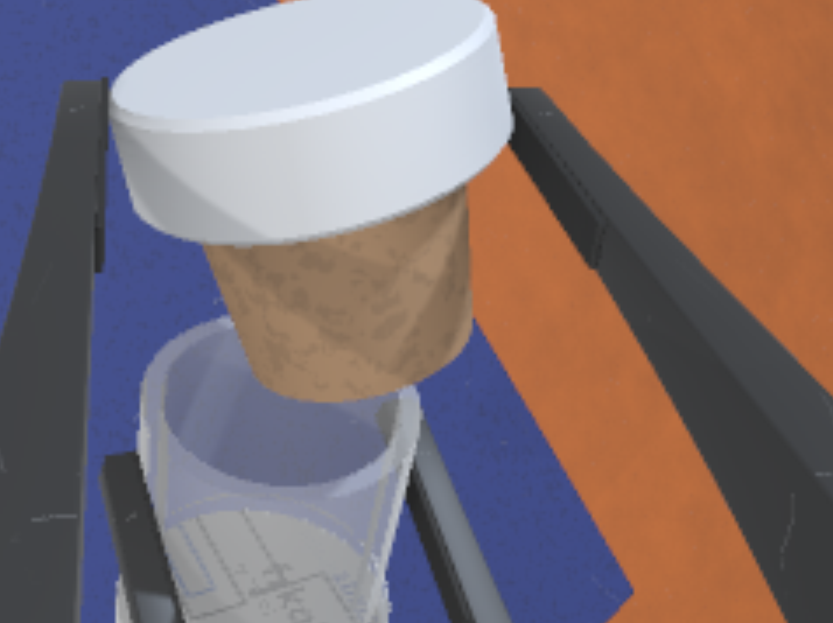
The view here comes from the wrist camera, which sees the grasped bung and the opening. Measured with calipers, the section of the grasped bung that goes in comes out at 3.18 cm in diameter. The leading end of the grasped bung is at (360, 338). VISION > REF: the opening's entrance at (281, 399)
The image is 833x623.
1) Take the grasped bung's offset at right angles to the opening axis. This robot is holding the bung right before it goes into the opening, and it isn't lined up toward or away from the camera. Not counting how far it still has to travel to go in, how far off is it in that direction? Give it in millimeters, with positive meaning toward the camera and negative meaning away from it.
+5 mm
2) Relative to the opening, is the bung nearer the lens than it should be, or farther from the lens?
Nearer
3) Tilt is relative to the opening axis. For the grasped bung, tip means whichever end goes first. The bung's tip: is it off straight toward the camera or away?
Toward, by 8°.
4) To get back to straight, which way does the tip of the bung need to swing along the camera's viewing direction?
Away from the camera
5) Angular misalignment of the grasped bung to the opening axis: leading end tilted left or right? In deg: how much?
Right, 18 deg
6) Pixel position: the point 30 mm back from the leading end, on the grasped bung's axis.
(311, 111)
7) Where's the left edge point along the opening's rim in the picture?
(163, 381)
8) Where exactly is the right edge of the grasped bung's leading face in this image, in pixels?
(472, 321)
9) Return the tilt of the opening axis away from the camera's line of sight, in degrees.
48 deg
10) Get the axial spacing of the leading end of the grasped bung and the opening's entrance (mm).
16 mm
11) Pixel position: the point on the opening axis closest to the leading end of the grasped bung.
(293, 306)
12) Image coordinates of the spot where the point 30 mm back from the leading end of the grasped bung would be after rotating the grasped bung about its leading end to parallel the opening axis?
(393, 125)
